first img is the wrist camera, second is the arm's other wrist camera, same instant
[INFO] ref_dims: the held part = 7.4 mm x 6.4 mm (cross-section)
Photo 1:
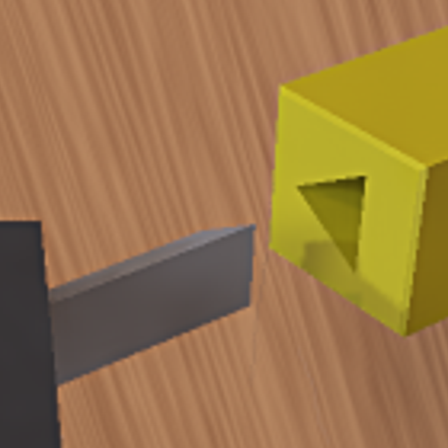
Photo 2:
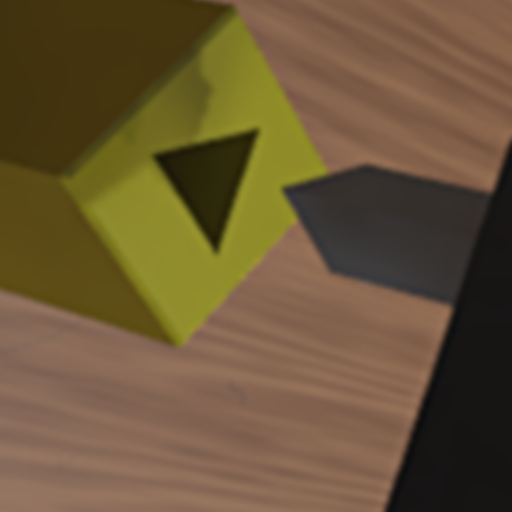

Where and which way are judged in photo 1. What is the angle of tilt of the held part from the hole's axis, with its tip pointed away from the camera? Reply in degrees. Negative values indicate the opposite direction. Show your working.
Tip at (235,253)
10 mm back along its center line: (130,295)
If it were straight, that would be at (131,296)
The difference has a component of 0.0 px away from the camera
At about 6.51 px/mm, that's 0.0 / 6.51 = 0.0 mm
Its tail end leans asin(0.0 / 10) = 0° that way
Answer: 0
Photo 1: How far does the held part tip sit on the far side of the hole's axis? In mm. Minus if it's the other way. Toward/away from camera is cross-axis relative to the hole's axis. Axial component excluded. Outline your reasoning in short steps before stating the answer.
Photo 1: tip at (235,253), hole at (338,212)
Photo 2: tip at (326,208), hole at (210,179)
Let g be the gap along the axis, d the offset away from photo 1's camera, and s the offset downward in photo 1
s ≈ 0.0 mm
In photo 1 it looks 8.4 mm out along the axis: 0.8 g + 0.61 d = 8.4
In photo 2 it looks -0.1 mm across the axis (down is positive): -1.0 d + 0.05 s = -0.1
Solving: g = 10.4 mm, d = 0.1 mm
Answer: 0.1
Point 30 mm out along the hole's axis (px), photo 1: (25,340)
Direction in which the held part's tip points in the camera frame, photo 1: [0.82, -0.37, 0.43]
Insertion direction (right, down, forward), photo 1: [0.82, -0.37, 0.43]
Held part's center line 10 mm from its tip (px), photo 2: (445,238)
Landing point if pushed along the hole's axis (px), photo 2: (211,178)
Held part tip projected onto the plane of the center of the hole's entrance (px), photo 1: (337,212)
